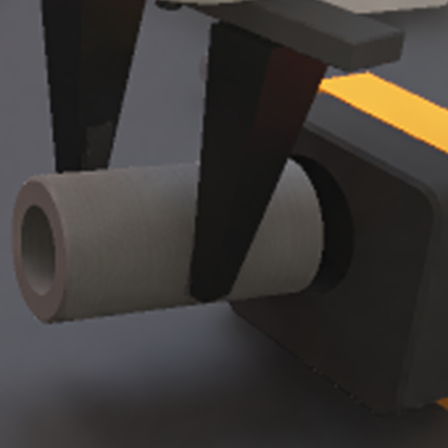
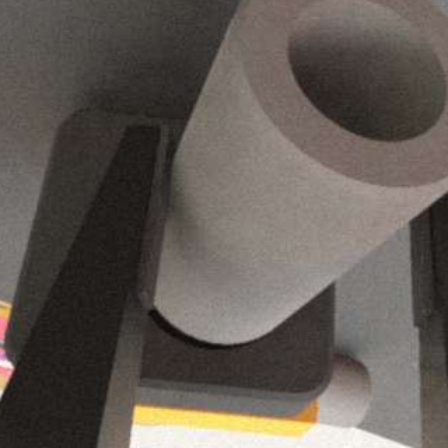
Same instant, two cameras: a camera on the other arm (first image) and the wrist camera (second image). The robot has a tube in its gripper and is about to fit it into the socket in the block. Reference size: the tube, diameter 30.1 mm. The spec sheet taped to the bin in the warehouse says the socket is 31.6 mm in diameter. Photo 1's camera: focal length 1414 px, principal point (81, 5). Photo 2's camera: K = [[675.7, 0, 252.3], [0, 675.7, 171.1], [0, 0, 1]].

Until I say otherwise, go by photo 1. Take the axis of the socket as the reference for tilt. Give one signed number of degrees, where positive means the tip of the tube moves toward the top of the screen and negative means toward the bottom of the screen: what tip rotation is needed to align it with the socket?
6
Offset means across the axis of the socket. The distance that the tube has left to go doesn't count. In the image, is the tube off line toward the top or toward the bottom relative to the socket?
Toward the top
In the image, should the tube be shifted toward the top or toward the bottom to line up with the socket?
Toward the bottom
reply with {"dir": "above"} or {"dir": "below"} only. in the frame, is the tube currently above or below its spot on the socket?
{"dir": "above"}
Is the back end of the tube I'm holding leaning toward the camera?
No.
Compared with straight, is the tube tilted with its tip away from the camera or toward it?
It's tilted with its tip toward the camera.
